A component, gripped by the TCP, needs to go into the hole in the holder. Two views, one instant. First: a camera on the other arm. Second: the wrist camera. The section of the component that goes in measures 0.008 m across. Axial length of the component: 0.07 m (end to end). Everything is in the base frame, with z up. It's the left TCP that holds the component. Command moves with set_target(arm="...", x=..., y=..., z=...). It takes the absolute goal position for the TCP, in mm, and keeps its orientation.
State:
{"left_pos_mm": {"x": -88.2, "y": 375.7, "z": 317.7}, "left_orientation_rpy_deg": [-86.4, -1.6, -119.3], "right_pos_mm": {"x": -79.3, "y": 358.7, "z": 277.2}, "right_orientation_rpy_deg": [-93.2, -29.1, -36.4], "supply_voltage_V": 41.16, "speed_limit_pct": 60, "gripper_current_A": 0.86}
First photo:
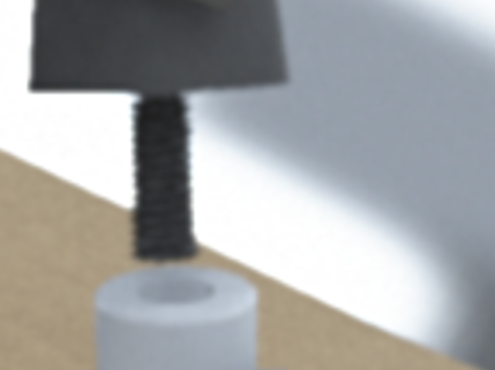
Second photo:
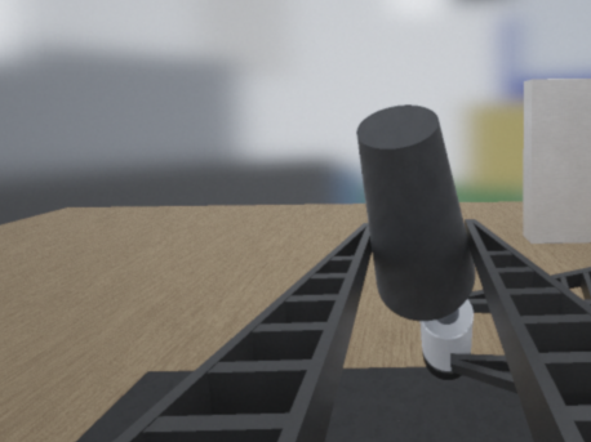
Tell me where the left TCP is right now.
{"x": -88.2, "y": 375.7, "z": 317.7}
